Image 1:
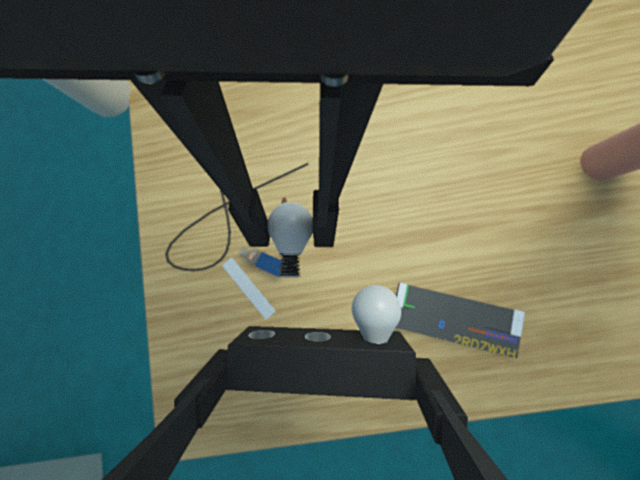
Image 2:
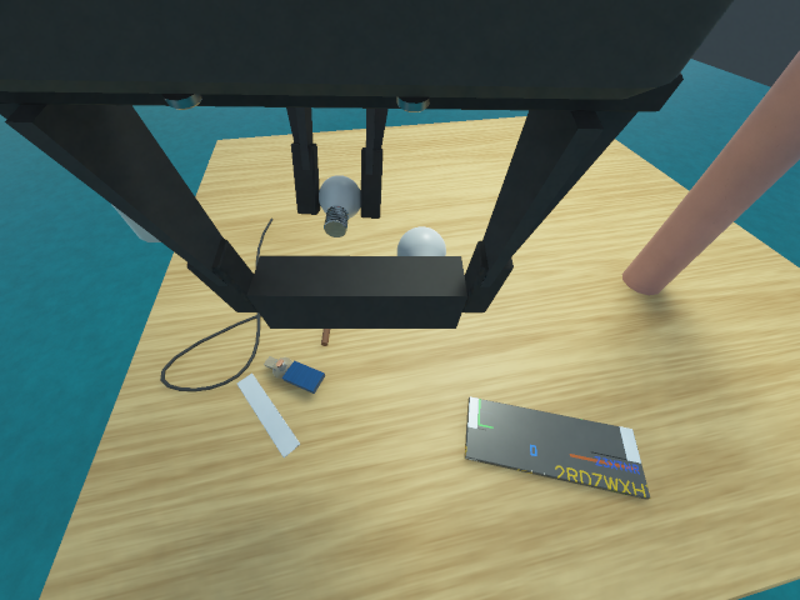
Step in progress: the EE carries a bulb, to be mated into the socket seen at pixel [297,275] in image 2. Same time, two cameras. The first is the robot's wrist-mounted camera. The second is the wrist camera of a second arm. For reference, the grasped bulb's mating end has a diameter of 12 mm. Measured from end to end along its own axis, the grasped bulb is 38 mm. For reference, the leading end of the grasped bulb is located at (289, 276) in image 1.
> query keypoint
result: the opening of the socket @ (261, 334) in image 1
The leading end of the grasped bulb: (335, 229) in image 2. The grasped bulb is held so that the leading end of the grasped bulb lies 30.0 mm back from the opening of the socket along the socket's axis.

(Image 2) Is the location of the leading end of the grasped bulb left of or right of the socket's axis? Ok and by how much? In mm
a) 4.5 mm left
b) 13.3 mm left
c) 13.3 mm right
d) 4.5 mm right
c
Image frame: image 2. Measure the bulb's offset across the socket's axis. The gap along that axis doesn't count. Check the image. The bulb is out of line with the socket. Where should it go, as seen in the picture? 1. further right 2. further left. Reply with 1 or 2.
2
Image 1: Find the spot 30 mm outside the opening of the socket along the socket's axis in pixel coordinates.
(263, 276)
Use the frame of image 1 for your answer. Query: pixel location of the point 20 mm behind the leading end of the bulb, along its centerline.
(290, 238)
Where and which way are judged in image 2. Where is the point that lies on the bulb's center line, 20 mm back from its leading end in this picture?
(339, 205)
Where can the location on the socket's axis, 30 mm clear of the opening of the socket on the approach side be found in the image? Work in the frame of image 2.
(307, 229)
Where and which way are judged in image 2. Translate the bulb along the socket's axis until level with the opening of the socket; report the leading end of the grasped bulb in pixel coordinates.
(327, 275)
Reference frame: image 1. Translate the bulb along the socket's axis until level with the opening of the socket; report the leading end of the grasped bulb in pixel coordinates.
(288, 335)
